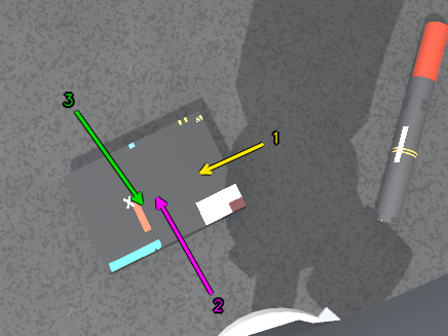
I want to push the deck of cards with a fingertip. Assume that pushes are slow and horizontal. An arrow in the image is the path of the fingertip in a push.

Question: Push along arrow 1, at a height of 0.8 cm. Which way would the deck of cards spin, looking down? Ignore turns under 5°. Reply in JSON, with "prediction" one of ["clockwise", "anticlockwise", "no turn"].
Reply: {"prediction": "no turn"}
